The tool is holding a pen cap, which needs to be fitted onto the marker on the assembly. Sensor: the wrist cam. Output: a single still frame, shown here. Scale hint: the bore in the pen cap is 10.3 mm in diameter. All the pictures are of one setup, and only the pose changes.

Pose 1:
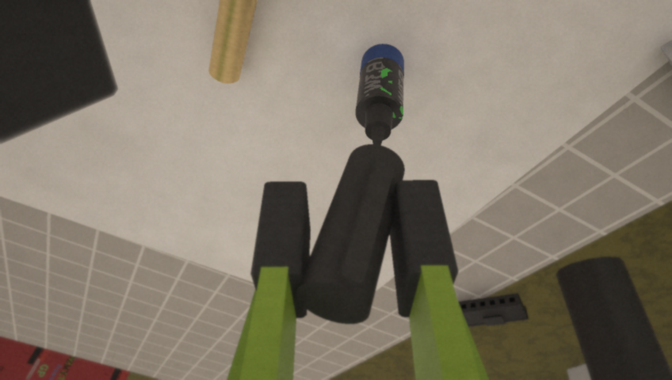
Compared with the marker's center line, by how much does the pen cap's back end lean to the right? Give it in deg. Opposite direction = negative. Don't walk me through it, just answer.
-10
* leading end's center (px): (376, 165)
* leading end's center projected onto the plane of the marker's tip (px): (380, 106)
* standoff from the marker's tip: 23.5 mm

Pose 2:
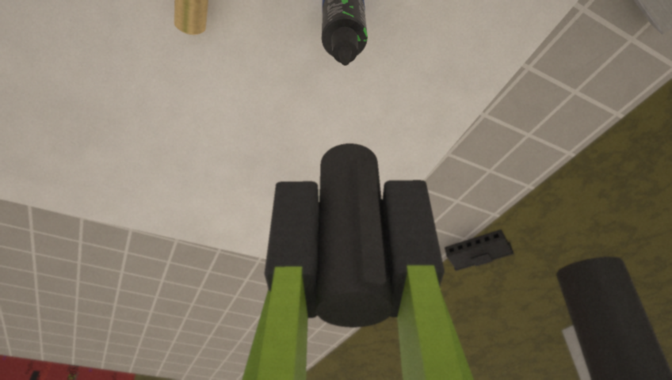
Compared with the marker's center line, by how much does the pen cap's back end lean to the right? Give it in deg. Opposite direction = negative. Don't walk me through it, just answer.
0
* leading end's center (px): (349, 164)
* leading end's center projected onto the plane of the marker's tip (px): (345, 61)
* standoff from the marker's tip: 45.5 mm

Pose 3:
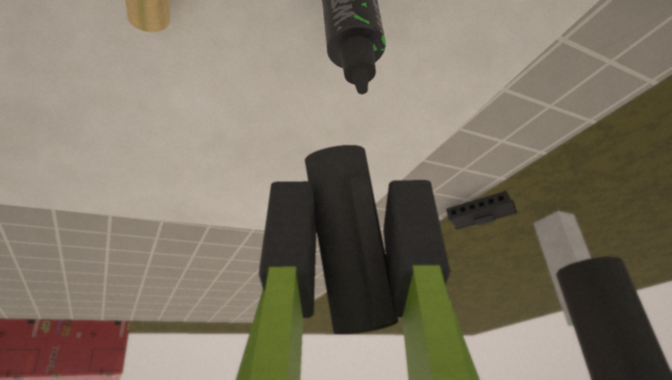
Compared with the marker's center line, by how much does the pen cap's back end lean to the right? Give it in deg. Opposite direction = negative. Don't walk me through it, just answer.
4
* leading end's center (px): (334, 154)
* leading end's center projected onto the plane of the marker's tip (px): (328, 92)
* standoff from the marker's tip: 18.1 mm

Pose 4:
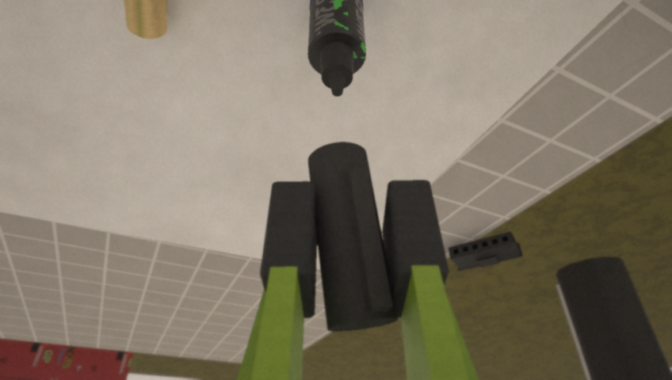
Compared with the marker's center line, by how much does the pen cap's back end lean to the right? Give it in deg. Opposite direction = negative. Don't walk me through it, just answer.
7
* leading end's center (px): (337, 157)
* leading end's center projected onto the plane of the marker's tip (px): (336, 106)
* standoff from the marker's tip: 16.6 mm

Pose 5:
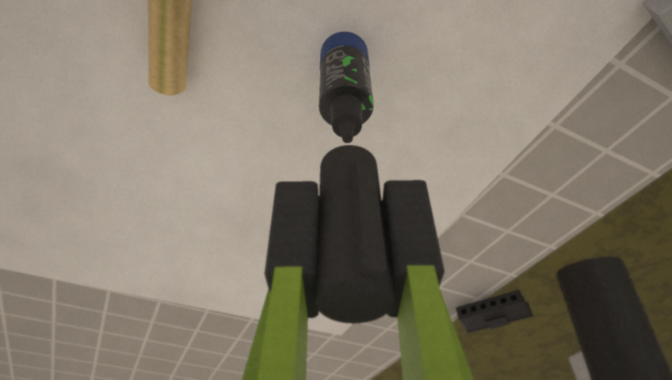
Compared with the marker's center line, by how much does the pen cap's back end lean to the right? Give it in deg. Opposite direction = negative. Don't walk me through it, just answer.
0
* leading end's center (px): (348, 167)
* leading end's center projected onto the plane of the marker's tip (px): (347, 140)
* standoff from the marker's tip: 10.1 mm

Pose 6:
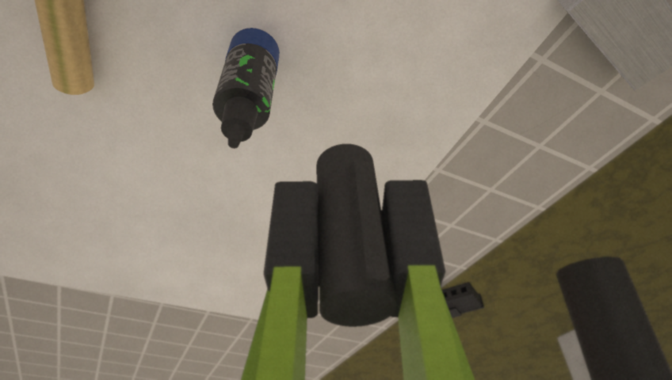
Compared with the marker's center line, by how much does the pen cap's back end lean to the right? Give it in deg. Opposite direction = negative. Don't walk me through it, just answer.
2
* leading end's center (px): (344, 164)
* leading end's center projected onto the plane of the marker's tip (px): (344, 144)
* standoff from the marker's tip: 7.4 mm

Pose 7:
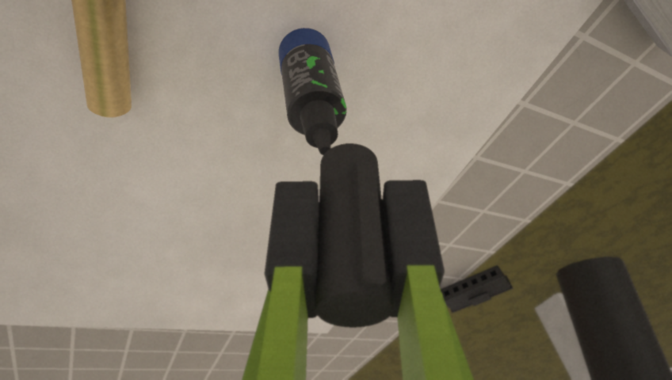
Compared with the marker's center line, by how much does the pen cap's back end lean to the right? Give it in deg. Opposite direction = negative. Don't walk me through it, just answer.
-9
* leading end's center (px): (349, 164)
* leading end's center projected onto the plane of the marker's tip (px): (347, 158)
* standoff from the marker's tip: 1.9 mm

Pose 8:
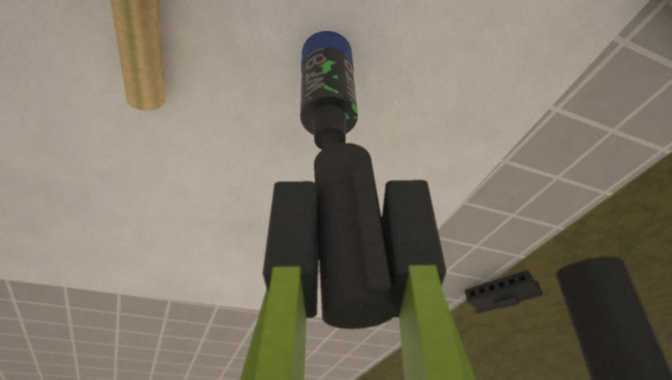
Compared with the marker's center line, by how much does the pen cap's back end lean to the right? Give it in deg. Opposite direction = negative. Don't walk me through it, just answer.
2
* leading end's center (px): (342, 162)
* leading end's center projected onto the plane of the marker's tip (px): (341, 151)
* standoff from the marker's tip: 3.7 mm
